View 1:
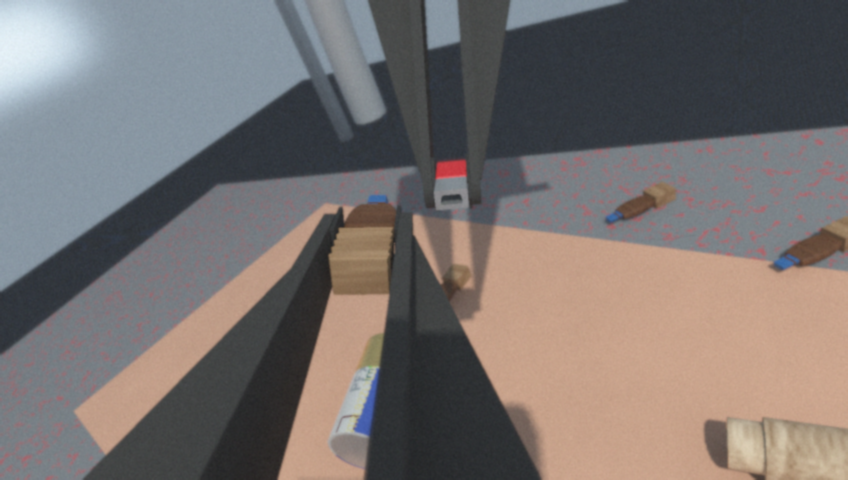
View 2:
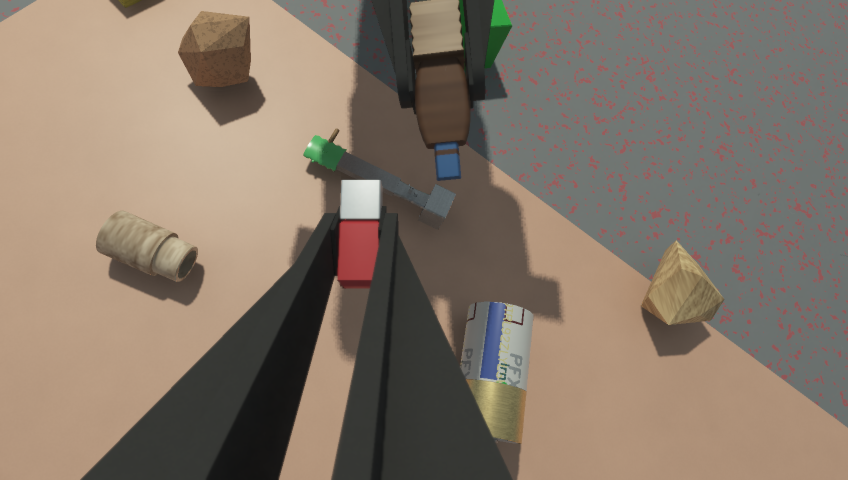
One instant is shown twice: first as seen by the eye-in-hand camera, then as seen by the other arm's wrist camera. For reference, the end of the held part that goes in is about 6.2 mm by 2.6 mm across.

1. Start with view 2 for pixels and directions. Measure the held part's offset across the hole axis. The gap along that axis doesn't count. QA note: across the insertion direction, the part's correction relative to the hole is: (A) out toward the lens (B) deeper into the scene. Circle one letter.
B
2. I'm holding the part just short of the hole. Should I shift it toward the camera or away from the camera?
I should shift it away from the camera.
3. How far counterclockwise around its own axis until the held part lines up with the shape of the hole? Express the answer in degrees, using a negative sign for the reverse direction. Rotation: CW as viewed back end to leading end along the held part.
+6
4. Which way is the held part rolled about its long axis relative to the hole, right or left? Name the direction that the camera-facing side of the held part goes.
left
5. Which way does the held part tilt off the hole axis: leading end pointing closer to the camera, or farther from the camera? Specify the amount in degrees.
2° farther
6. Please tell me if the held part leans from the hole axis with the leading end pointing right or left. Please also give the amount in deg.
4° right
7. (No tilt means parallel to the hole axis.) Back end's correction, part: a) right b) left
a
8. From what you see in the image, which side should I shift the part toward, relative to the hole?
The left
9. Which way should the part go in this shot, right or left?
It should go left.
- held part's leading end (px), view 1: [378, 198]
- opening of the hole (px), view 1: [451, 199]
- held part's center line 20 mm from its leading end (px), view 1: [371, 225]
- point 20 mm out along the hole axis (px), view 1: [450, 230]
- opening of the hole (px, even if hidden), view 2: [362, 184]
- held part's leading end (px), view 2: [448, 178]
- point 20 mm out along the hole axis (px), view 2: [364, 112]
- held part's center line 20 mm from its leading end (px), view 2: [442, 104]
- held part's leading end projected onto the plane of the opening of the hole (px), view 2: [448, 180]
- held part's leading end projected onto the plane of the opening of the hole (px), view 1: [378, 198]
